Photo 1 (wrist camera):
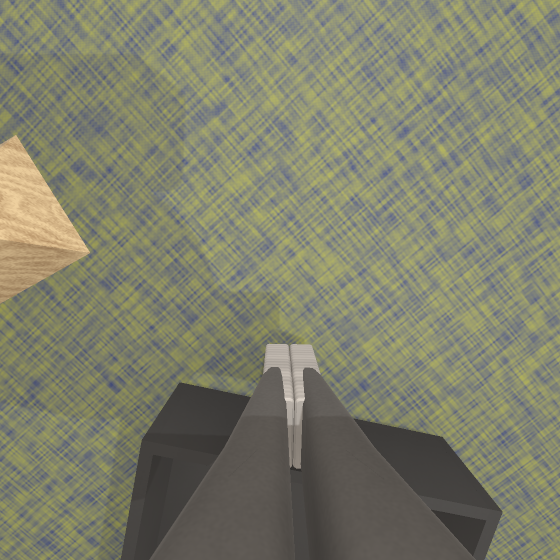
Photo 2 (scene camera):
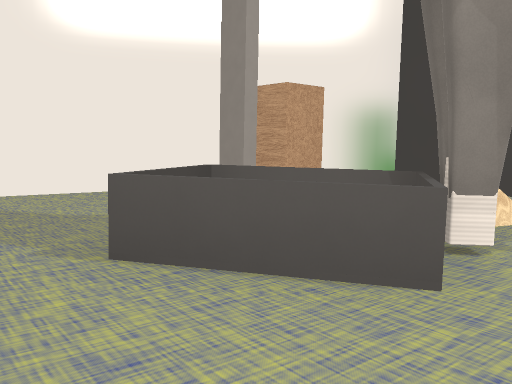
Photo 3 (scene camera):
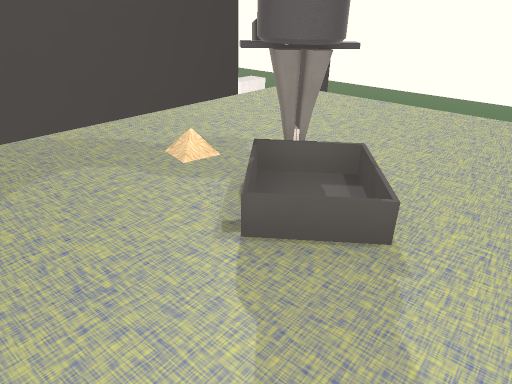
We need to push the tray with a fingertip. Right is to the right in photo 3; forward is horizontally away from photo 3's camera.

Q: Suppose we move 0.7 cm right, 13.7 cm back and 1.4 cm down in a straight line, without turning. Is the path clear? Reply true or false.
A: false
